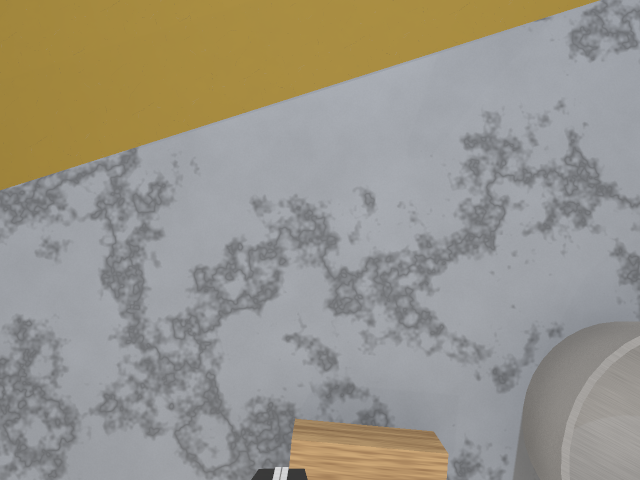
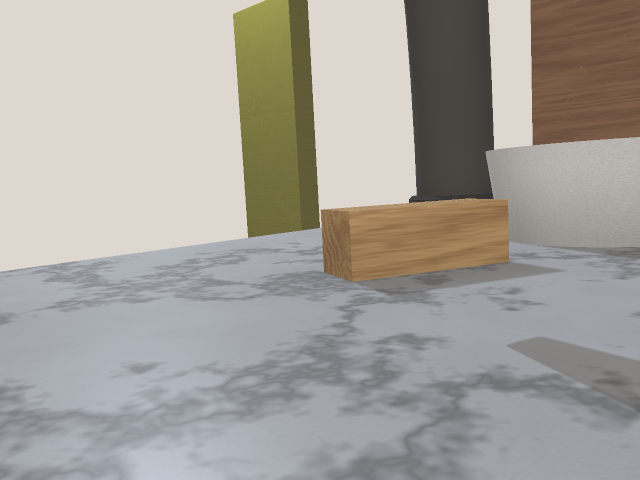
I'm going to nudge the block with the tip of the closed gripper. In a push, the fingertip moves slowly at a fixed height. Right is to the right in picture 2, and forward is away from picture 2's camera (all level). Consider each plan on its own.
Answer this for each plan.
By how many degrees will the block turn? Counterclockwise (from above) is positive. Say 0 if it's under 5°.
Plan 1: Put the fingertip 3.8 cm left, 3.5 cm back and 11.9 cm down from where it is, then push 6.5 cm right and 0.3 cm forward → 0
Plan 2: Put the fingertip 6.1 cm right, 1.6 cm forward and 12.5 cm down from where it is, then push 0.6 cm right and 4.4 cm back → -25
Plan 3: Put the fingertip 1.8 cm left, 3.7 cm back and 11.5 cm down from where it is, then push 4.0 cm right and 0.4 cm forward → 0
